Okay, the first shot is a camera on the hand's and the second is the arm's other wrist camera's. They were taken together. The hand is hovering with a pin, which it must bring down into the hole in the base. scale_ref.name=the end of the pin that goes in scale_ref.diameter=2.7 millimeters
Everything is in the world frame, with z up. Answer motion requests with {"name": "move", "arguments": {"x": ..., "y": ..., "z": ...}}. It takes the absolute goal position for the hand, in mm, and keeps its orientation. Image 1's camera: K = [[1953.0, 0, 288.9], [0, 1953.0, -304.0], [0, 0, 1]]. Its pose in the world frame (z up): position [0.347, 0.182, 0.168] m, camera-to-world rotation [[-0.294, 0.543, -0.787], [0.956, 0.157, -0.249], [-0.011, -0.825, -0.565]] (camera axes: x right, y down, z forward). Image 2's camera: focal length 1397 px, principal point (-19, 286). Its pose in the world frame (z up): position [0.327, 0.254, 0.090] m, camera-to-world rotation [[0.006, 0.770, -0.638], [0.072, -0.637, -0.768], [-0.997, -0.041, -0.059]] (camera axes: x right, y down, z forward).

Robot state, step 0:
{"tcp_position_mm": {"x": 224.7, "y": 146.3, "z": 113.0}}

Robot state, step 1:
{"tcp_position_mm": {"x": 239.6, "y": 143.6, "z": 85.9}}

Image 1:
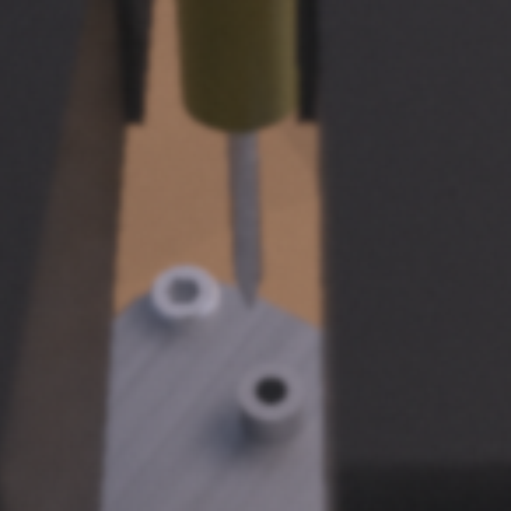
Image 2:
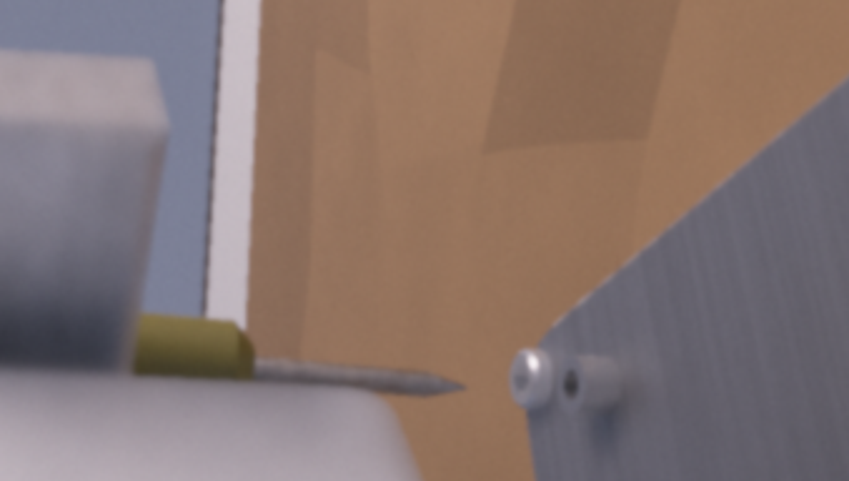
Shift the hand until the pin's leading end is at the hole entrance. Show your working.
Now at {"x": 239.6, "y": 143.6, "z": 85.9}
Move by {"x": 0.5, "y": 1.8, "z": -9.6}
x: 239.6 + 0.5 = 240.1
y: 143.6 + 1.8 = 145.4
z: 85.9 - 9.6 = 76.3
=> {"name": "move", "arguments": {"x": 240.1, "y": 145.4, "z": 76.3}}
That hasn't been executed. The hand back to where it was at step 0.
{"name": "move", "arguments": {"x": 224.7, "y": 146.3, "z": 113.0}}
